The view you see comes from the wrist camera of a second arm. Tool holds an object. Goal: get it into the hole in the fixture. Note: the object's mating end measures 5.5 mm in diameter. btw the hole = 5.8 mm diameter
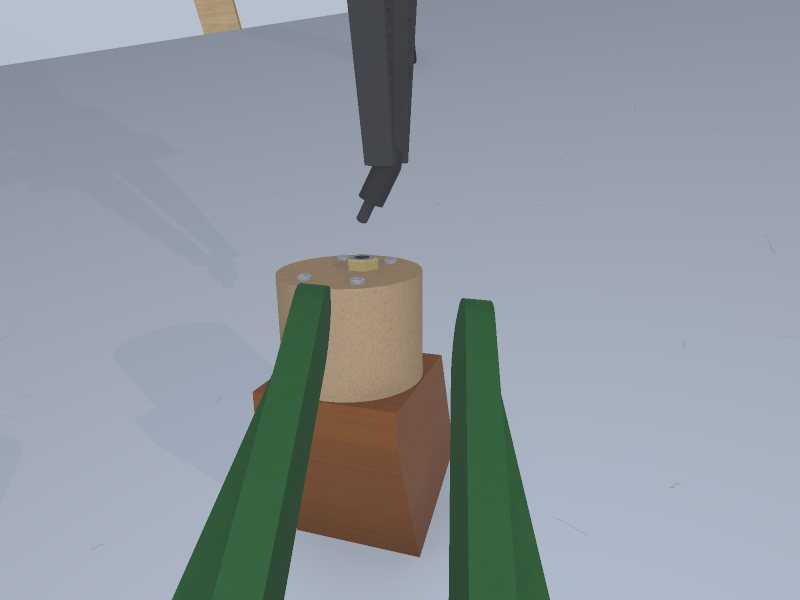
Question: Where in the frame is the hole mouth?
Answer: (362, 257)
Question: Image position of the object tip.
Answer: (360, 221)
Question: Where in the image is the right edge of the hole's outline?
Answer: (369, 257)
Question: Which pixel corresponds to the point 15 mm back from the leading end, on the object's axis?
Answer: (374, 193)
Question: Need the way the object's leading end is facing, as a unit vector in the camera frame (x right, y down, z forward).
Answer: [-0.44, 0.84, 0.32]
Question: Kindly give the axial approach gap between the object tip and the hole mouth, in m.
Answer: 0.003 m
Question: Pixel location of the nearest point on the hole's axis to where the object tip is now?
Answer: (361, 249)
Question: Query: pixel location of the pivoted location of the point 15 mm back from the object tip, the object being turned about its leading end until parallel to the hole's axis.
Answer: (359, 189)
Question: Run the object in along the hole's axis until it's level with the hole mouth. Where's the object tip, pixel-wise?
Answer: (361, 228)
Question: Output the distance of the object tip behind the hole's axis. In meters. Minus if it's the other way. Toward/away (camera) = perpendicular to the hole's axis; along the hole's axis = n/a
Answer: +0.065
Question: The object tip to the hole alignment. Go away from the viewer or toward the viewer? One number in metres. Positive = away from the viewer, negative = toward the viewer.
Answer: -0.065
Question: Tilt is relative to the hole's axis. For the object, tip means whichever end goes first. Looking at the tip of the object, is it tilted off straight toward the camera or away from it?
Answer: Away
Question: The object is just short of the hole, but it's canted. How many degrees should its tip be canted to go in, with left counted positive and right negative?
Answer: -27°
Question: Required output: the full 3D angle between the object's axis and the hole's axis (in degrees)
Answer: 27°
